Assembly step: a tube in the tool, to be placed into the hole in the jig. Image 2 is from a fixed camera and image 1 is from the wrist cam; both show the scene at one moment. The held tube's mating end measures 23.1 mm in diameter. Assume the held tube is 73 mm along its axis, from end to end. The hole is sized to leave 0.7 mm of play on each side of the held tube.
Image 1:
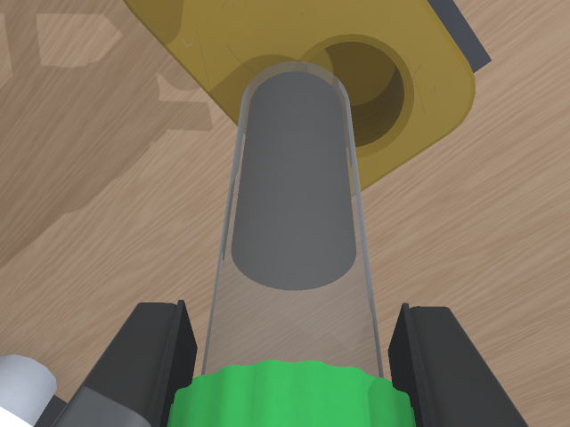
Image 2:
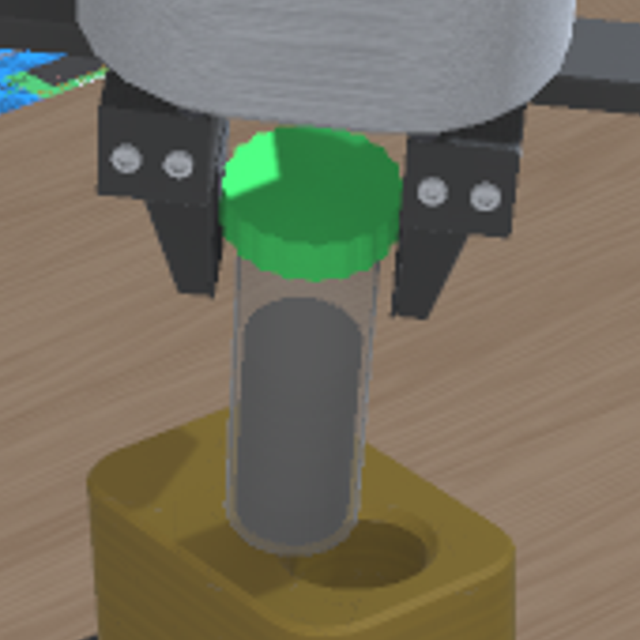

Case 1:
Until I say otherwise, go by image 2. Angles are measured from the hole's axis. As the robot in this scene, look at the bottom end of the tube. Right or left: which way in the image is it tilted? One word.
left
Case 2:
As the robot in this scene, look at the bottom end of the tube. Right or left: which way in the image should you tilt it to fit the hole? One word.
right
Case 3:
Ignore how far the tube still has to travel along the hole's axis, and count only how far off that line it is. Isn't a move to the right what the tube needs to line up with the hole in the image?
Yes
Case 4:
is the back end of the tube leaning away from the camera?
no
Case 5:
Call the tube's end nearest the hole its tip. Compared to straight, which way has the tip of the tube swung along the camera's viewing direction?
Away from the camera
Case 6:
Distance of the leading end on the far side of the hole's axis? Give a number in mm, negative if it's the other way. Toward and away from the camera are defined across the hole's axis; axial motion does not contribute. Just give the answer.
1
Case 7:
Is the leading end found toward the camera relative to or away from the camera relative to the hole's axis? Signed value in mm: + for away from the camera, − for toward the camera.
1
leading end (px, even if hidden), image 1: (295, 108)
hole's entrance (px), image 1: (348, 100)
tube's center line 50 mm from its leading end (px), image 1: (293, 308)
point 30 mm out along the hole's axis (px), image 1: (345, 157)
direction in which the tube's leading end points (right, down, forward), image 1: [0.02, -0.73, 0.68]
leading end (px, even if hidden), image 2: (291, 511)
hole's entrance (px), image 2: (357, 546)
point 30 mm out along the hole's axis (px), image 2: (353, 392)
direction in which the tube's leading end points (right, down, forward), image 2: [-0.03, 0.59, 0.80]
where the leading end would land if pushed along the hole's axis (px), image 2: (292, 545)
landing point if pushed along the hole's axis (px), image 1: (298, 98)
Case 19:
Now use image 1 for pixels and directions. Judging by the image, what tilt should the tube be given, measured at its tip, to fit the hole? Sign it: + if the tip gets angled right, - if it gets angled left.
8°
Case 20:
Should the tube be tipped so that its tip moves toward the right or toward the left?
Its tip should move toward the right.
